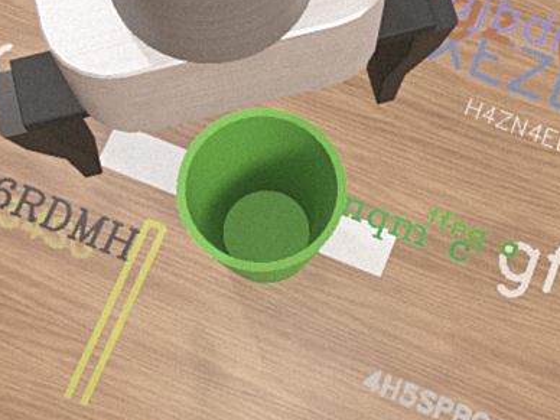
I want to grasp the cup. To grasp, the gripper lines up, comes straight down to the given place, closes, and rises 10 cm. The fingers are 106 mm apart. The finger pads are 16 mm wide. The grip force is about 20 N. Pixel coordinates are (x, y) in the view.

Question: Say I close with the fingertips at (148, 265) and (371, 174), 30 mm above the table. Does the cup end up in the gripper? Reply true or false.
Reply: true
